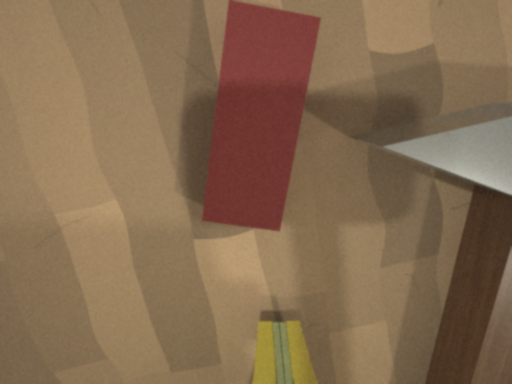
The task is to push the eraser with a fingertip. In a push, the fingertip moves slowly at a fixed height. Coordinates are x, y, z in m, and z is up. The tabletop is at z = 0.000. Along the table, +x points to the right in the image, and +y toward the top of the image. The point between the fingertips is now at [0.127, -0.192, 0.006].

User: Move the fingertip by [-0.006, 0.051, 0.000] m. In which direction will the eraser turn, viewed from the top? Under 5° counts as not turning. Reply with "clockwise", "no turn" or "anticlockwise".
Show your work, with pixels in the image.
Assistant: The push goes from [277, 334] to [262, 196].
In the image, it goes mostly up.
The center of mass is at [256, 125].
The push's line passes through the center of mass.
Pushing up, through the center of mass, slides it with almost no turn.
Answer: no turn
